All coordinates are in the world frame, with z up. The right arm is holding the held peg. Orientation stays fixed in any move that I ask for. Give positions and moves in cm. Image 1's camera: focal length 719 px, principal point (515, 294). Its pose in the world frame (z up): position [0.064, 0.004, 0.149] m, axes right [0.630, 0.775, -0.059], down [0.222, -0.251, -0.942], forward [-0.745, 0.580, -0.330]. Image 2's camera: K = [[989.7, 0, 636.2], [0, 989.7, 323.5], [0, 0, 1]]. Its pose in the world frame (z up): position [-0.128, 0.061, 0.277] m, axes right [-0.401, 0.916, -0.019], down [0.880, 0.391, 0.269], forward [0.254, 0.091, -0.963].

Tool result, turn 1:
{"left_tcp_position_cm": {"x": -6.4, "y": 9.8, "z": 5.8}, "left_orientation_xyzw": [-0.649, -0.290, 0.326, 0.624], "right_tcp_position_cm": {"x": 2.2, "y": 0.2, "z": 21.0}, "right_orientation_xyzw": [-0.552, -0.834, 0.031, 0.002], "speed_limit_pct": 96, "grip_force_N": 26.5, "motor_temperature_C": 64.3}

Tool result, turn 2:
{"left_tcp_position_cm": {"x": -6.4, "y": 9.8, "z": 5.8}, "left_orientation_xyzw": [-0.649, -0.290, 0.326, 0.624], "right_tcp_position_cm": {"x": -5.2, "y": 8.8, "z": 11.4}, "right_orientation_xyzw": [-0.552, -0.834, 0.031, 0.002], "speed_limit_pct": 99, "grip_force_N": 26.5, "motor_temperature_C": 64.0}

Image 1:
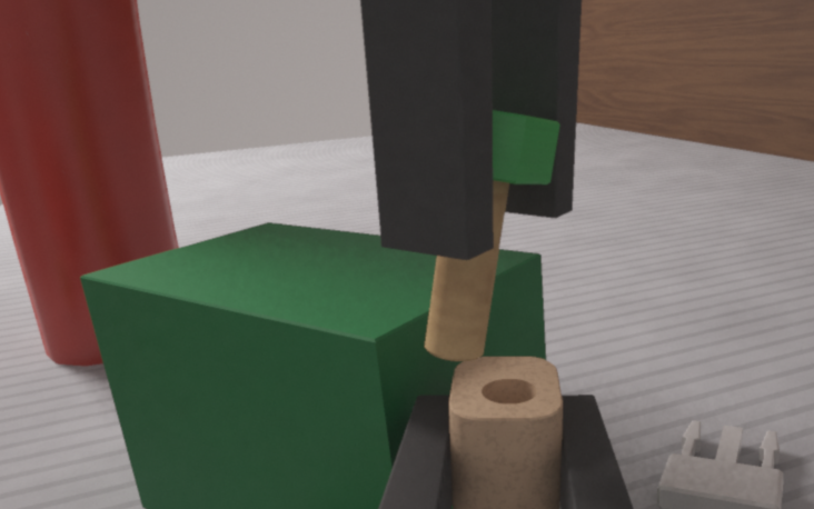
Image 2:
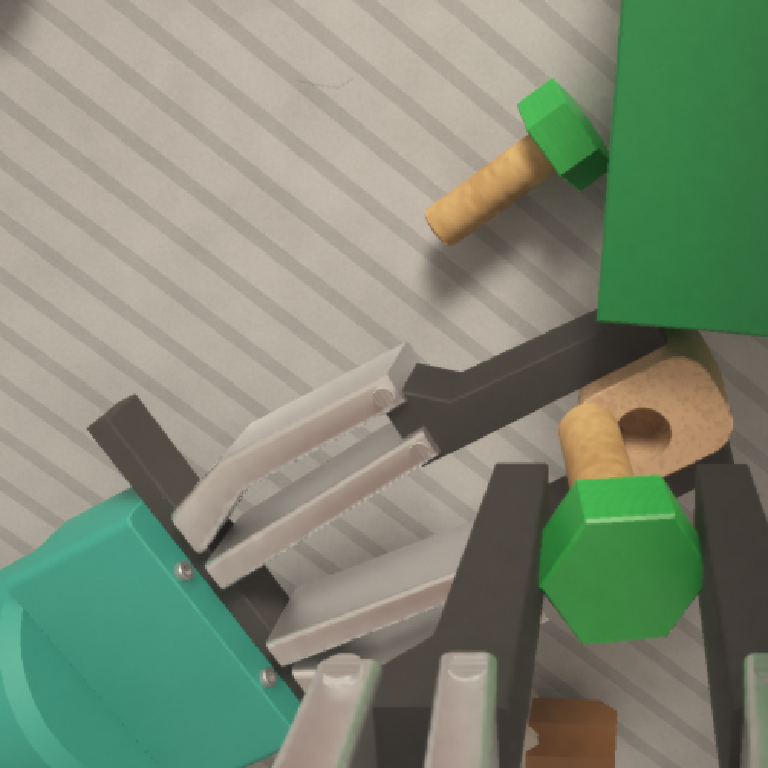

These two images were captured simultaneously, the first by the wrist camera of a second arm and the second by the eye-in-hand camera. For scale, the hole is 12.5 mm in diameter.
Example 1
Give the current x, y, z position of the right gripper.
{"x": -5.2, "y": 8.8, "z": 11.4}
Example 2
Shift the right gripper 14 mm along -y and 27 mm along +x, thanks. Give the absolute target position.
{"x": -2.5, "y": 7.4, "z": 11.4}
